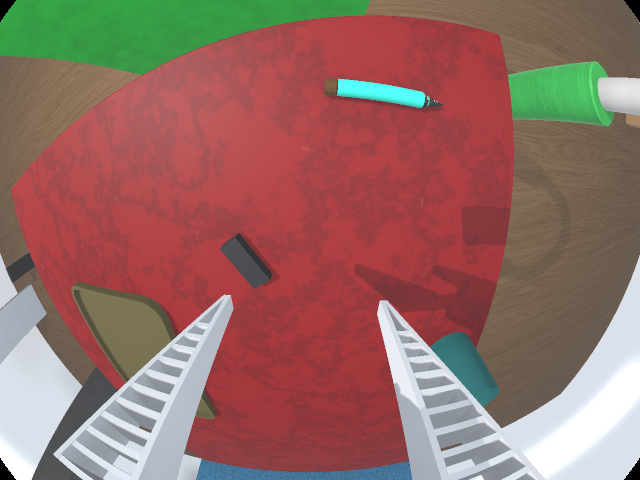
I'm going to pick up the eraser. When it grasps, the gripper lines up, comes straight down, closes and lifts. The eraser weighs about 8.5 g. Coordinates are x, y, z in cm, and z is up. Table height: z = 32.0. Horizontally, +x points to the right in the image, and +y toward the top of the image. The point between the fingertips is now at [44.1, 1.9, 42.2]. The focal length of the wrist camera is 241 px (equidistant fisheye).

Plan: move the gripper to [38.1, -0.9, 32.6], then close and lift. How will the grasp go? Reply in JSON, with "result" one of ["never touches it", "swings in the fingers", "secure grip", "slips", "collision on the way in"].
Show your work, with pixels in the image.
Open fingertips: [210, 258] and [283, 262]
Their height above the table: 0.6 cm
Way in: clear.
The fingers overlap it by 0.5 cm from their tips.
Width at the pads: 3.0 cm
Once gripped, the pads press on it about 5° from head-on.
Weight: about 8.5 g
Center of mass: [246, 261], 0.1 cm horizontally from the middle of where it's gripped
The pads can hold that.
Answer: {"result": "secure grip"}

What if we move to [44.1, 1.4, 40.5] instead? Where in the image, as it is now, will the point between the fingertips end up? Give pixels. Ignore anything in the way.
[306, 293]

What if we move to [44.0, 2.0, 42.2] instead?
[300, 304]

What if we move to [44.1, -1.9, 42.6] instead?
[306, 363]

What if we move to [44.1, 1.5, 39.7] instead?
[307, 284]

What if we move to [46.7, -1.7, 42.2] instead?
[351, 354]

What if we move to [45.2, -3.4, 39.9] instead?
[324, 344]

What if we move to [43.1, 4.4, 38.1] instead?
[289, 225]
